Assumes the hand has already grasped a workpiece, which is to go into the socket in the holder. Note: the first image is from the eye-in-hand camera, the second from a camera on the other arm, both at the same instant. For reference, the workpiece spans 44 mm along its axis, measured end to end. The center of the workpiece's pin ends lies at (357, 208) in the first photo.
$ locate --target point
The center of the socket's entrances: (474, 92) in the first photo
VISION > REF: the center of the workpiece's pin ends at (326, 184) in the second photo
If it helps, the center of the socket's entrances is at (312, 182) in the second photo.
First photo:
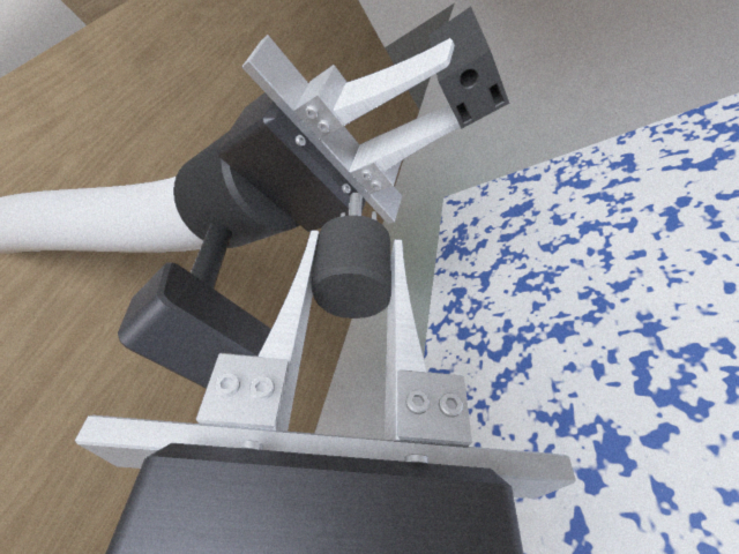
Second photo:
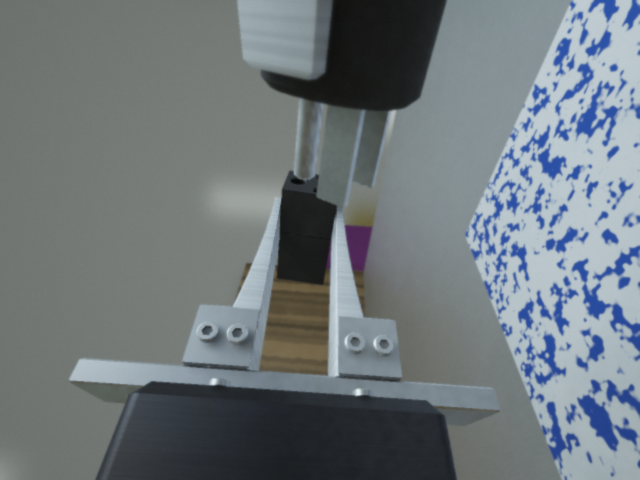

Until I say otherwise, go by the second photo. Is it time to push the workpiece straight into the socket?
Not yet. Roll the workpiece 28° counterclockwise, as seen from its rear end. Move the workpiece 4 mm left and 55 mm to the far side. Then slide it straight in.
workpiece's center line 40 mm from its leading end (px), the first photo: (352, 287)
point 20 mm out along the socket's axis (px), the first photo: (483, 121)
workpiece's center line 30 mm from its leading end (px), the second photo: (349, 17)
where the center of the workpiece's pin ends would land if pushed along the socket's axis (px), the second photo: (313, 270)
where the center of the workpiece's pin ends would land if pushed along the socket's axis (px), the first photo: (360, 171)

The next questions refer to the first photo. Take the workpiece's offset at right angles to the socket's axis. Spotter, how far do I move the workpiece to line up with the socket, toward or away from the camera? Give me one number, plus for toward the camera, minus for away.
+27 mm
